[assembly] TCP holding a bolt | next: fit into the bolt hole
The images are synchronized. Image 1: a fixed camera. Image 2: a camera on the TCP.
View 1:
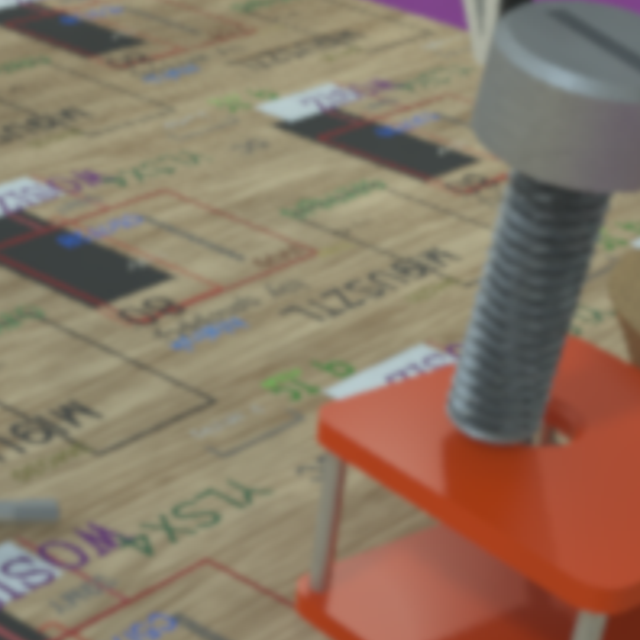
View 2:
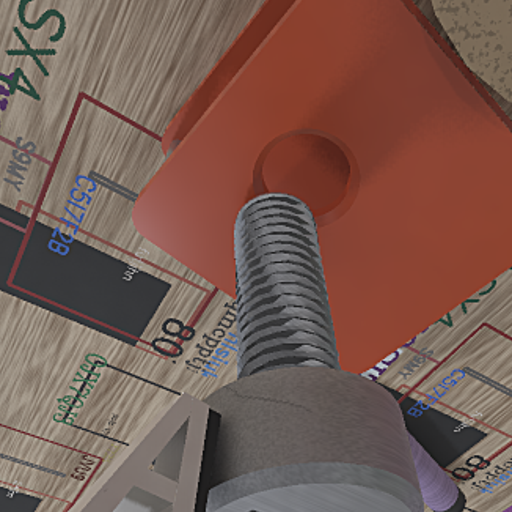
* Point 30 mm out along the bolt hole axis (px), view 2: [308, 252]
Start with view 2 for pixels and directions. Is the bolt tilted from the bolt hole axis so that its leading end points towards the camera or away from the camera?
Towards
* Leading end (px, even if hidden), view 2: [274, 225]
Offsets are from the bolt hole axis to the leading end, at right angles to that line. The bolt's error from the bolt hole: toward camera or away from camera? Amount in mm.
Away from camera, 9.8 mm.
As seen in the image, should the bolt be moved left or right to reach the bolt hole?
Right
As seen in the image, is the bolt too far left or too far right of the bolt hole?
Too far left
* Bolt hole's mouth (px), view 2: [306, 181]
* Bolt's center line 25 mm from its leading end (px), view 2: [281, 296]
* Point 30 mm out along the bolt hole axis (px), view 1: [554, 281]
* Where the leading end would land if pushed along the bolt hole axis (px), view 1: [488, 433]
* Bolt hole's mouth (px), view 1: [526, 416]
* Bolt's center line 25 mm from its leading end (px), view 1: [523, 312]
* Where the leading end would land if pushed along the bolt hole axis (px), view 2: [275, 218]
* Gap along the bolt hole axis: 3.3 mm
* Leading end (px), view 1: [491, 418]
